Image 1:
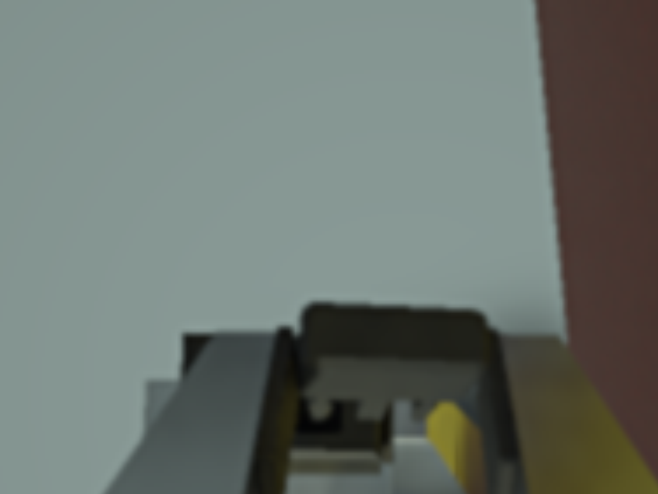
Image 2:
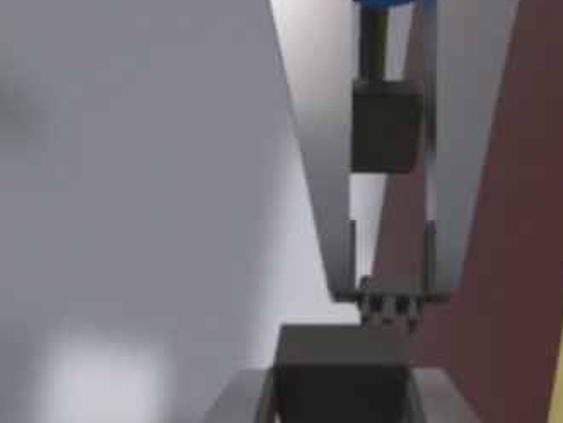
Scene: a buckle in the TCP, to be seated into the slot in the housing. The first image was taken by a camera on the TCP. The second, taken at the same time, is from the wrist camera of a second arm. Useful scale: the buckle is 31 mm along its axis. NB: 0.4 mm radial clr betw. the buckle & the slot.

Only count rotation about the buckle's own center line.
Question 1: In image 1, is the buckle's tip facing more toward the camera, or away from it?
away
